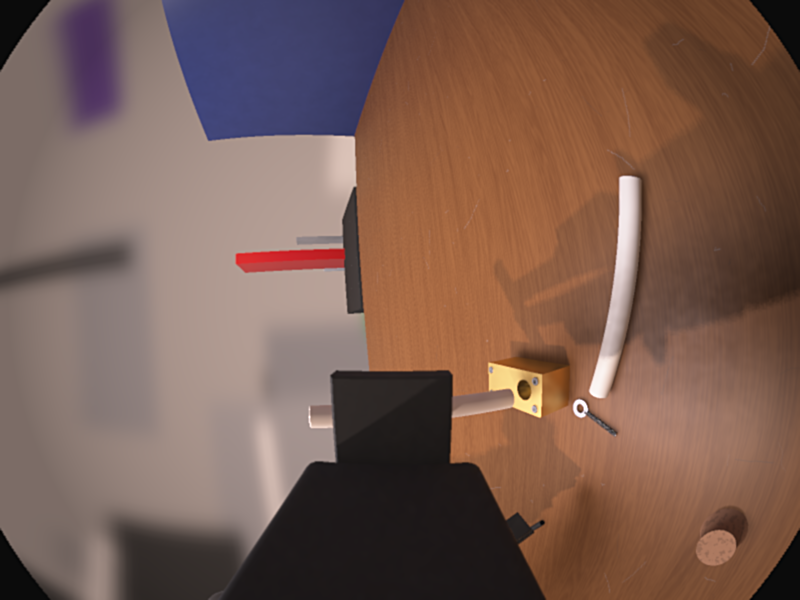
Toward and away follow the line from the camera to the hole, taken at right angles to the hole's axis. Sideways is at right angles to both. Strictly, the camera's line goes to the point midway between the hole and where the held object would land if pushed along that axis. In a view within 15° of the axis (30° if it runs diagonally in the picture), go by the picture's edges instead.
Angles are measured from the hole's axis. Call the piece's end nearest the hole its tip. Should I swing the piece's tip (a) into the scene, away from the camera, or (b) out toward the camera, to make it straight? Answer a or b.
a
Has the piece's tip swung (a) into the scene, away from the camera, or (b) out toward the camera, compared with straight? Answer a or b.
b
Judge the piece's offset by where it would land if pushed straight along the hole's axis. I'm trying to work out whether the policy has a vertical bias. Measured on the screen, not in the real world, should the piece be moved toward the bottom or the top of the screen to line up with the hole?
Top
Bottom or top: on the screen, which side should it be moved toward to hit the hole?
top
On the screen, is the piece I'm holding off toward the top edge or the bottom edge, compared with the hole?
bottom
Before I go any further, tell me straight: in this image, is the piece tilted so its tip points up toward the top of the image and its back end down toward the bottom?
No
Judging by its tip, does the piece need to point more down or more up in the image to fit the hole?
up
